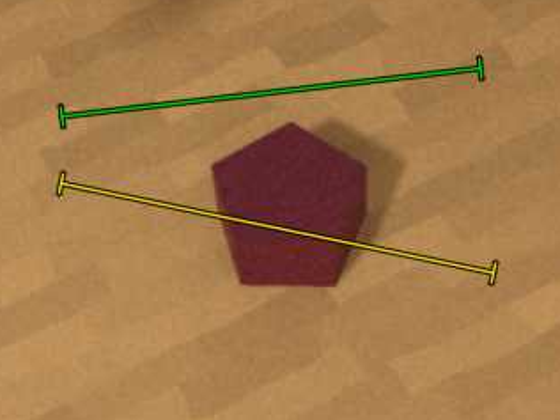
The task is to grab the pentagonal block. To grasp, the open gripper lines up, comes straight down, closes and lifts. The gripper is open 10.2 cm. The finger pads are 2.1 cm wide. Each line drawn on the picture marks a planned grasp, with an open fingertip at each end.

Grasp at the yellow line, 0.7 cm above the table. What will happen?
It's held firmly, and lifts cleanly.
